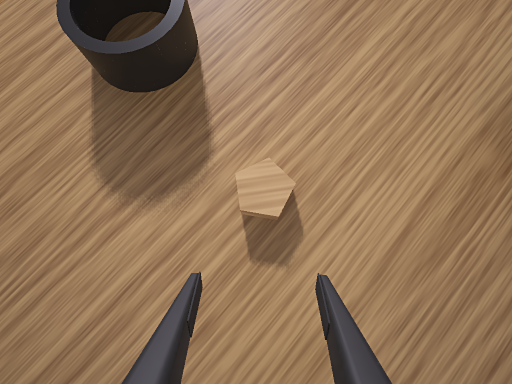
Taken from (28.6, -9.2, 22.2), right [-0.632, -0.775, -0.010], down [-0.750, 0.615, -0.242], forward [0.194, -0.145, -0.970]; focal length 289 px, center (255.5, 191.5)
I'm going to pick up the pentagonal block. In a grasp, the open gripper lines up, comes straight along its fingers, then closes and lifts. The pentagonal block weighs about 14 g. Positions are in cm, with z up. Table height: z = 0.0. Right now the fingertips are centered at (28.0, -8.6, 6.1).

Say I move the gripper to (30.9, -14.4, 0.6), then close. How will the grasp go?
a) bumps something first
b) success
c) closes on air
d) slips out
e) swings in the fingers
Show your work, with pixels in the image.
Open fingertips: (253, 194) and (333, 195)
Their height above the table: 0.6 cm
Way in: a finger hits the pentagonal block at (252, 211).
Answer: a

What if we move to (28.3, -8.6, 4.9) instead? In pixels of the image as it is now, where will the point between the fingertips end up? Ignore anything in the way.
(255, 274)

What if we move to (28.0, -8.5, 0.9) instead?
(257, 277)

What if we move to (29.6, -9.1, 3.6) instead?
(247, 252)

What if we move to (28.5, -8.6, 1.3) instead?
(253, 270)
